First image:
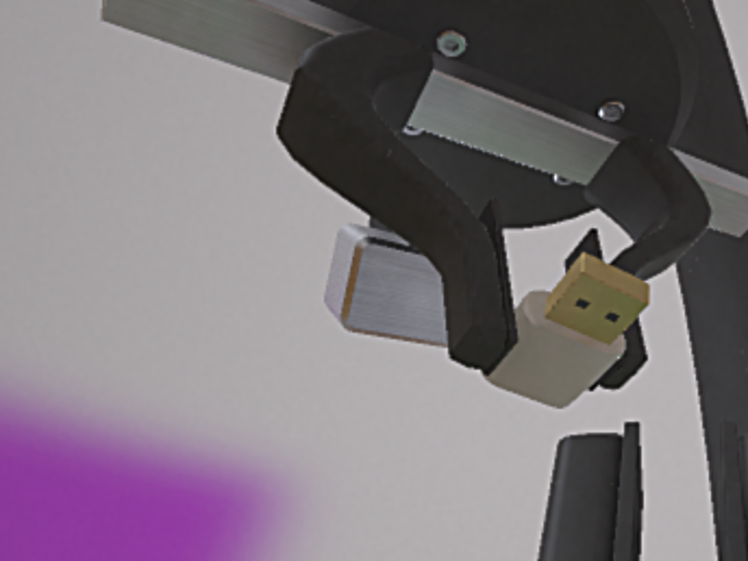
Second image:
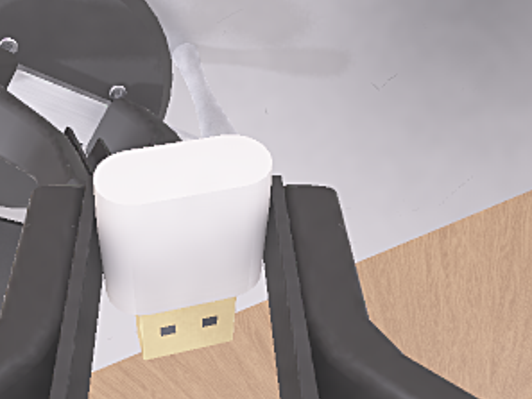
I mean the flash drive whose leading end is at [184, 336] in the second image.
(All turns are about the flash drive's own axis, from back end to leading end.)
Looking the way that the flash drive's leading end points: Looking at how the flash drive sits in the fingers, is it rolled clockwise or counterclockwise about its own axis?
Counterclockwise
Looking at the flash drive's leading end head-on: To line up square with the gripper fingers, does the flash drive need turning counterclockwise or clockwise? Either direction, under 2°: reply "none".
Counterclockwise
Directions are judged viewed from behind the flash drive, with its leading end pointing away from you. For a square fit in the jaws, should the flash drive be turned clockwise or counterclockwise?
Clockwise
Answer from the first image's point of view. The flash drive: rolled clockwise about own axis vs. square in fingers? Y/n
Yes
